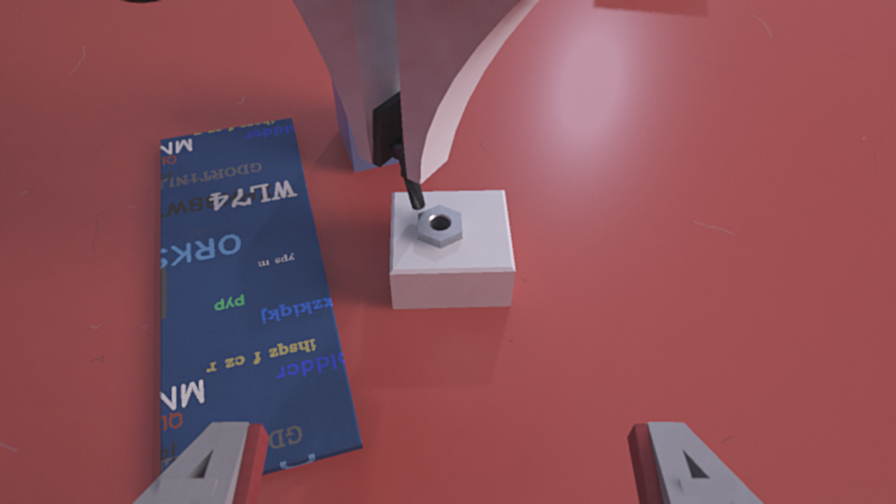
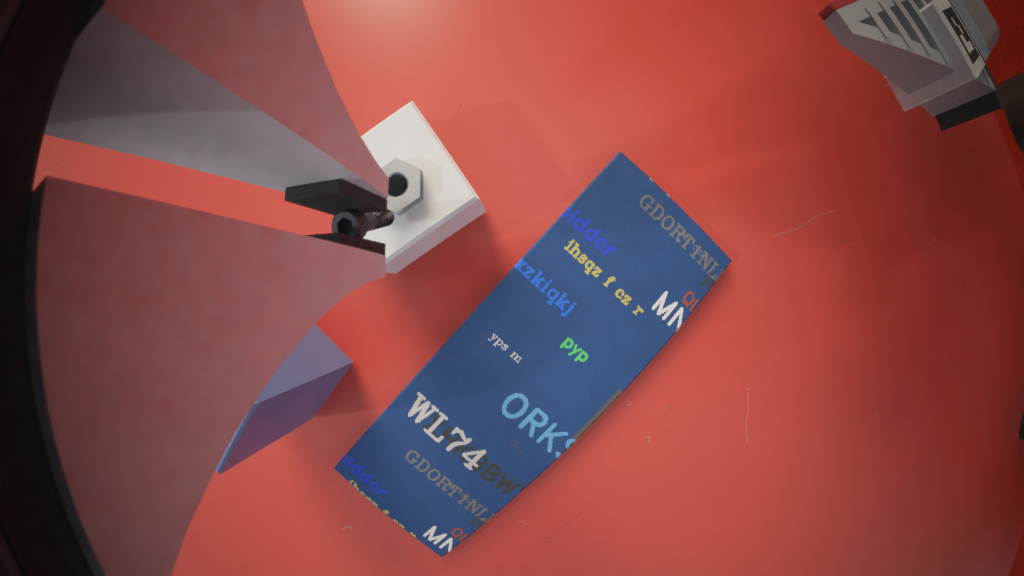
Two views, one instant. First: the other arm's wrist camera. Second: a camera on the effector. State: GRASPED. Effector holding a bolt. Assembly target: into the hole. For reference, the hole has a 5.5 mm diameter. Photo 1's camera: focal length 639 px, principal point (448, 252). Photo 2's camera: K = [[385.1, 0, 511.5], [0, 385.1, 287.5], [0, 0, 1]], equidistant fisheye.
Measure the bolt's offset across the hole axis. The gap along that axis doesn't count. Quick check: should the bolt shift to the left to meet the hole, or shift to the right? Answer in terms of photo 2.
It should shift to the right.

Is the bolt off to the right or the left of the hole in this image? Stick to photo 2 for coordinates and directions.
The left

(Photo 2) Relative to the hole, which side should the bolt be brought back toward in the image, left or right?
Right

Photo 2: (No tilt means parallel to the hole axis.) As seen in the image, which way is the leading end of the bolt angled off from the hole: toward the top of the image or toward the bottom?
top

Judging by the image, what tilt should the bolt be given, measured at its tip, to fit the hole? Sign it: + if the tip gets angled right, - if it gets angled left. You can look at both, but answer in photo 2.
-2°

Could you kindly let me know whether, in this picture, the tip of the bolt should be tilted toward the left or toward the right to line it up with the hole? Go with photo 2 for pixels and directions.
The tip should be tilted toward the left.

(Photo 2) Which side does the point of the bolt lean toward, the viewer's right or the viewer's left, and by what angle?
The viewer's right, 2°

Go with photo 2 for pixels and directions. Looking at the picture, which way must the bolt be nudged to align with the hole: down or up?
Up
